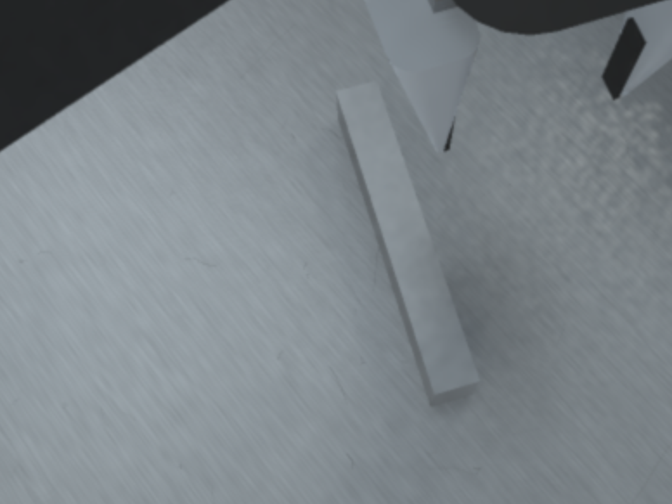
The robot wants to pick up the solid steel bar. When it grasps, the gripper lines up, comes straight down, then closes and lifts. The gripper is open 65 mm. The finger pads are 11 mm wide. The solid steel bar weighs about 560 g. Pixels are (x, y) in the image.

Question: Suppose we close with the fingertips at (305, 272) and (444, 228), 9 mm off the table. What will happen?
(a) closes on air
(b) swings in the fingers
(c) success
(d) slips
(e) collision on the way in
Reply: c
